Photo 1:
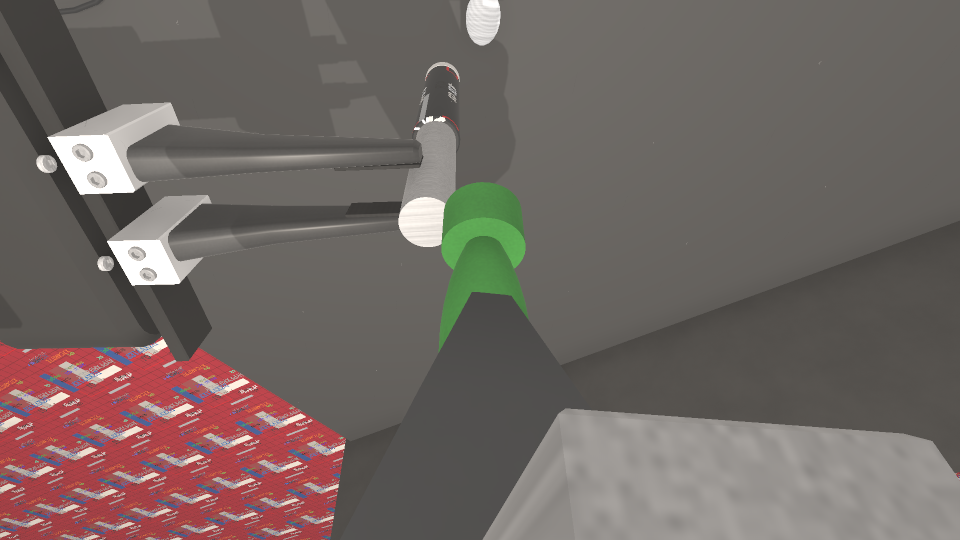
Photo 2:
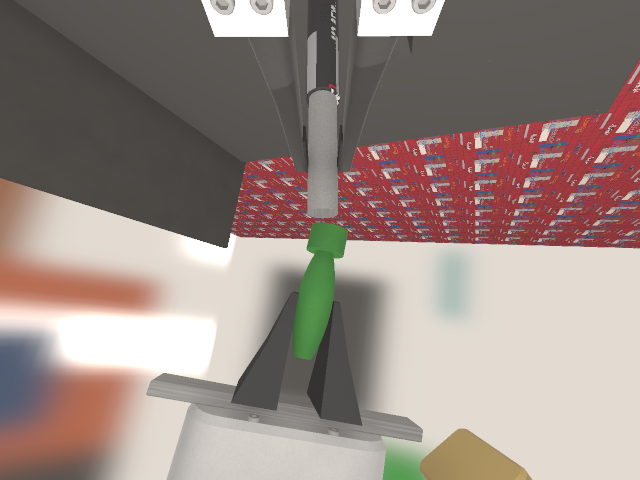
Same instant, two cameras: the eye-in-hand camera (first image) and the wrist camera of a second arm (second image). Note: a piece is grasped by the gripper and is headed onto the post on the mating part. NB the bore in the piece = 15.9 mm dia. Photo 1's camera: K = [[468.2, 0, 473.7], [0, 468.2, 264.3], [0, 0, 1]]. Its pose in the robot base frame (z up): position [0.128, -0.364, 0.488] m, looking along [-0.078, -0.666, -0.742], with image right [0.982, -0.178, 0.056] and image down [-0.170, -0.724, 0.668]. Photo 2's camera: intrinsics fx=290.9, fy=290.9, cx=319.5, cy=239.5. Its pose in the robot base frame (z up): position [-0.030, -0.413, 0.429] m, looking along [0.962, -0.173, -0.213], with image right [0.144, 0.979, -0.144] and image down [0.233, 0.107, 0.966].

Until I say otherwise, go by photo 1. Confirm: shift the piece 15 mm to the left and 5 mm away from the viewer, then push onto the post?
No. Tilt the piece's back end 12° toward the viewer, pivoting on its leading end. Then make that move, and slide it straight on.
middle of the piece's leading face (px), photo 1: (482, 213)
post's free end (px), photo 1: (427, 223)
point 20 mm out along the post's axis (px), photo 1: (422, 263)
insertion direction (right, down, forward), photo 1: [-0.03, -0.56, 0.83]
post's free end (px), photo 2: (322, 213)
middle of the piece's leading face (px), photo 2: (329, 229)
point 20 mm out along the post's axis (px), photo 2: (322, 252)
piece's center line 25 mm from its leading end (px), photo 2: (320, 273)
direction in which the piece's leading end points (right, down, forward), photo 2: [0.21, -0.94, 0.27]
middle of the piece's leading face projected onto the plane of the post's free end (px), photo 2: (329, 222)
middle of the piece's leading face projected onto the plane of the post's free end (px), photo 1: (482, 206)

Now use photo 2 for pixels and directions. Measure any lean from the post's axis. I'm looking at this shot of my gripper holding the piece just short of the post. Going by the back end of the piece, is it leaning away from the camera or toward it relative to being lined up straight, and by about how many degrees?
Toward the camera, 2°
